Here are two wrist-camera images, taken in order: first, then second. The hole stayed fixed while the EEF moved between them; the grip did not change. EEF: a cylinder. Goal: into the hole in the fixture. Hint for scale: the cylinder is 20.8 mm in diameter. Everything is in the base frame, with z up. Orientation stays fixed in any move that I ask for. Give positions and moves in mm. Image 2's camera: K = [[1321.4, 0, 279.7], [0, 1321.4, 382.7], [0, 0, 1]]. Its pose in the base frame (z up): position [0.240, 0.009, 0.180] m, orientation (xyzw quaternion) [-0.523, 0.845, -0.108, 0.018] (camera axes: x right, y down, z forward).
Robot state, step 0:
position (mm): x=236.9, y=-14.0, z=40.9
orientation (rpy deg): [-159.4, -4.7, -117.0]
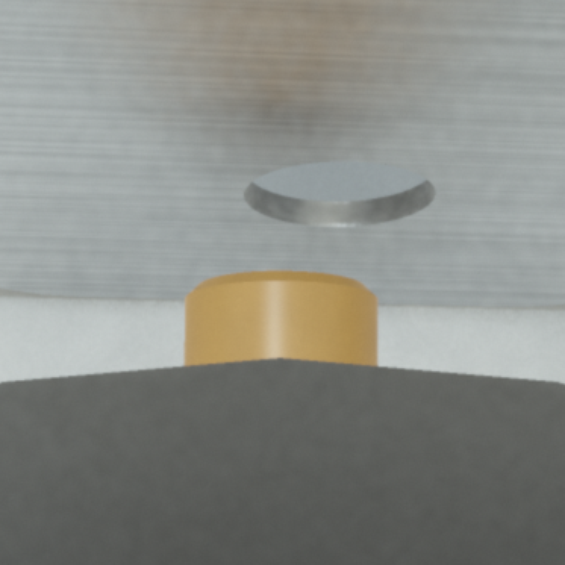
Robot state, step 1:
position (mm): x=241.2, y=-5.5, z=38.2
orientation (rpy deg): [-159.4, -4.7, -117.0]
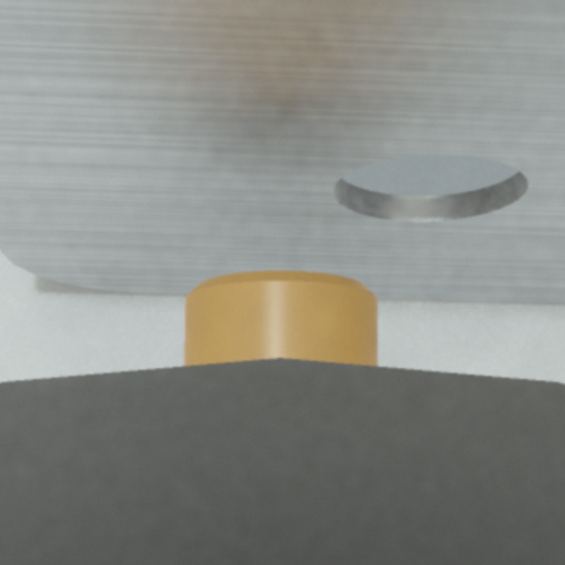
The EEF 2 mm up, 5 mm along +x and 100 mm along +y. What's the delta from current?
x=5.0, y=100.0, z=2.0
